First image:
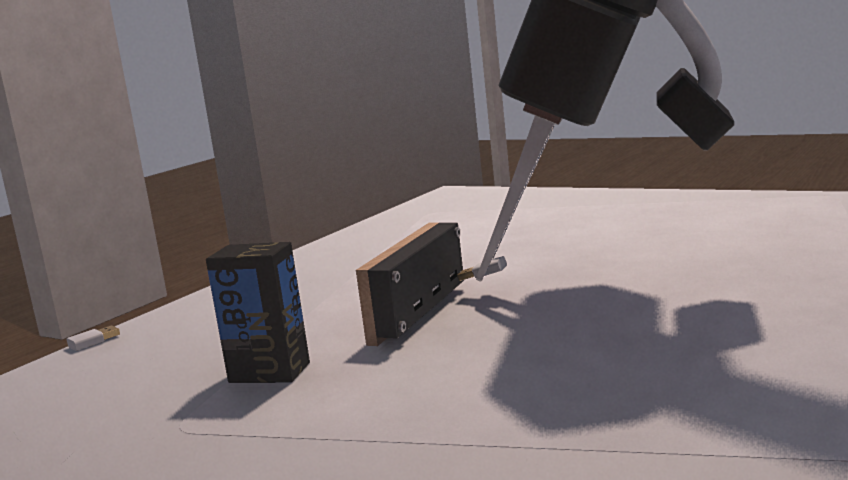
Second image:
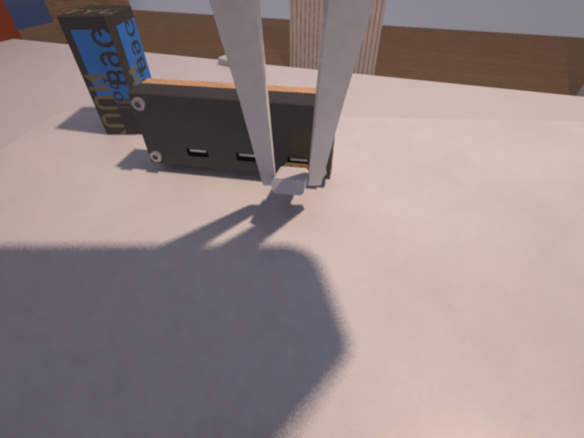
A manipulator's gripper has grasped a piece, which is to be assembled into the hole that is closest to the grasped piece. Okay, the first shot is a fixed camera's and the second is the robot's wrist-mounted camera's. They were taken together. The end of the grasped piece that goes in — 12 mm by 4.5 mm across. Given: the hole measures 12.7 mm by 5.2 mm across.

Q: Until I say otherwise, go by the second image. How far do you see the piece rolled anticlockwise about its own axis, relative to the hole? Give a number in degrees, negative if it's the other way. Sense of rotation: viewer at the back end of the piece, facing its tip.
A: 0

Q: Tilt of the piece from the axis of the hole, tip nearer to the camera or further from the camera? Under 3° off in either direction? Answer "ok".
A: Further

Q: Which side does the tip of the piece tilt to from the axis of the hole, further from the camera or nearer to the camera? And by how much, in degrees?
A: 16° further

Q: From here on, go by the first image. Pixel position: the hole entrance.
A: [453, 275]

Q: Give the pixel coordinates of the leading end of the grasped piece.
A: [461, 275]

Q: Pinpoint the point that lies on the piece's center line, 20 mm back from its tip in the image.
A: [487, 267]

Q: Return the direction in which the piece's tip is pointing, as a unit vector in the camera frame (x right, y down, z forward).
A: [-0.85, 0.27, 0.45]

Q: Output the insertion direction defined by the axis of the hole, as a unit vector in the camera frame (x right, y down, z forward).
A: [-0.91, 0.00, 0.42]

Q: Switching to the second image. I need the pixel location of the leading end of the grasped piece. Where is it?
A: [296, 167]

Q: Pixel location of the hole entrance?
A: [298, 162]

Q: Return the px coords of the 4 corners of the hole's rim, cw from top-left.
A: [287, 156], [310, 159], [310, 167], [287, 165]

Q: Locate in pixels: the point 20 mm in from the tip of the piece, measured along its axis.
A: [291, 178]

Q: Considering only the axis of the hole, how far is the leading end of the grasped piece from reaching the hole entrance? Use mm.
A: 5.4 mm

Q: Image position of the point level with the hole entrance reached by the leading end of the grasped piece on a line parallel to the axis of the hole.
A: [298, 162]

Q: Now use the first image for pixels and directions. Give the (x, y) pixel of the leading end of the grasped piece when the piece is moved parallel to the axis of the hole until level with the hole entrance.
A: [453, 275]
